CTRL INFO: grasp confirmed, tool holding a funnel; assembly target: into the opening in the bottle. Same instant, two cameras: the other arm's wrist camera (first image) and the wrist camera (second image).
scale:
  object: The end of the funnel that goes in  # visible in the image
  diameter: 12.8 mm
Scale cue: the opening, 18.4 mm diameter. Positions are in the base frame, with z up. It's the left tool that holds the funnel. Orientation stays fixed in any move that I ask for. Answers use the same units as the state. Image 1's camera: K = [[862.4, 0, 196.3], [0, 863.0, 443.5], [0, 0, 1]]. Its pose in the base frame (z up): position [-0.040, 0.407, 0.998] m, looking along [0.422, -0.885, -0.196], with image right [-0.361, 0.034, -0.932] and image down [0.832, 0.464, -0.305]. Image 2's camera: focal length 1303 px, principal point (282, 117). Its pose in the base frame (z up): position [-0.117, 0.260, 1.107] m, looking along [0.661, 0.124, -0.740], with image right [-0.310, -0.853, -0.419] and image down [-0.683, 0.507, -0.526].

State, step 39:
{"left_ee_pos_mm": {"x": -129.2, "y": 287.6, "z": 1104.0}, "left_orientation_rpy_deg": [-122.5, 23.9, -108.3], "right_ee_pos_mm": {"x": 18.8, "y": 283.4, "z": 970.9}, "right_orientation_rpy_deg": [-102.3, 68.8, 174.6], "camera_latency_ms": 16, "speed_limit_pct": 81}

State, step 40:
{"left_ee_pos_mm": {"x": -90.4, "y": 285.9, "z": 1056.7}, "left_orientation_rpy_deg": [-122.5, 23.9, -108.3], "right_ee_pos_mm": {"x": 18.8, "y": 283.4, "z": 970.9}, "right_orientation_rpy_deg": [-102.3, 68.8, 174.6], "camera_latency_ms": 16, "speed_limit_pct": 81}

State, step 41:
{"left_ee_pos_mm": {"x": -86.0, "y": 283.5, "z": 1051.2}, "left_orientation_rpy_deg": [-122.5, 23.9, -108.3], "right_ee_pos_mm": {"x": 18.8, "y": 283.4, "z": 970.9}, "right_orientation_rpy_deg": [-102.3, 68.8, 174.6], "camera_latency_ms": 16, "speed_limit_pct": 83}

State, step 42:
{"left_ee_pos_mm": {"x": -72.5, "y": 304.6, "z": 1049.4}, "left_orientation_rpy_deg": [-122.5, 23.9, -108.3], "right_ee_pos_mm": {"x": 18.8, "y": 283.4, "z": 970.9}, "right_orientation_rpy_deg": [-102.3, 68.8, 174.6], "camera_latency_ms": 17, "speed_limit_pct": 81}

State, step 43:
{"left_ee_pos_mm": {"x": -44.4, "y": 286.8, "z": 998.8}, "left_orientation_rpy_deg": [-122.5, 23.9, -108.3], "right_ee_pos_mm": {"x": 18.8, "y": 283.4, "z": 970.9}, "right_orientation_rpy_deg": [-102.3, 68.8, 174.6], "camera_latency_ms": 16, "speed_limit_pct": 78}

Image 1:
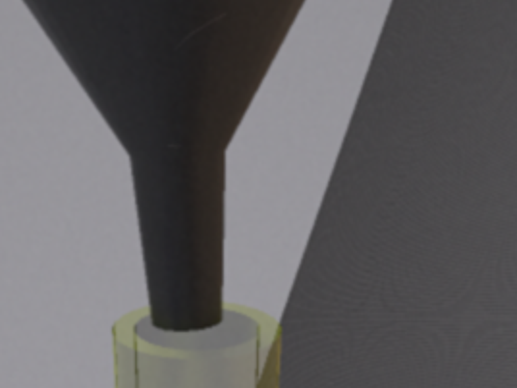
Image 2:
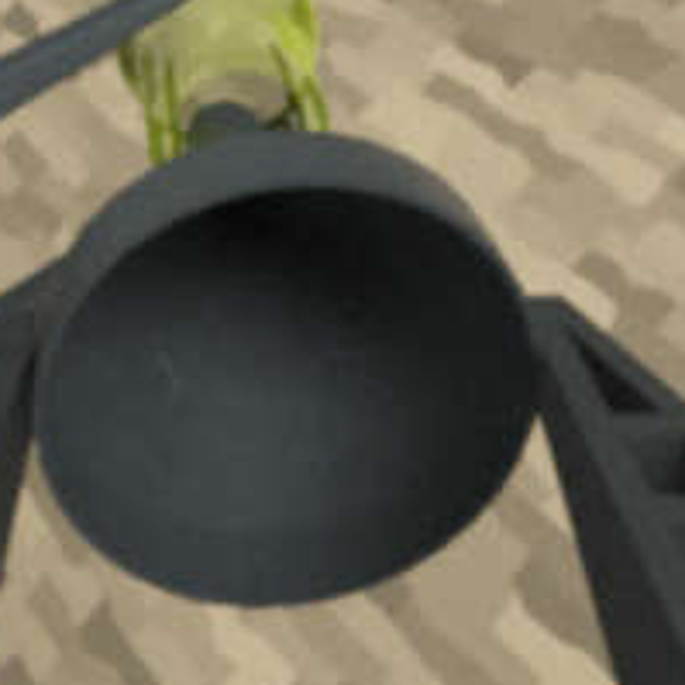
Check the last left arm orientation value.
[-122.5, 23.9, -108.3]
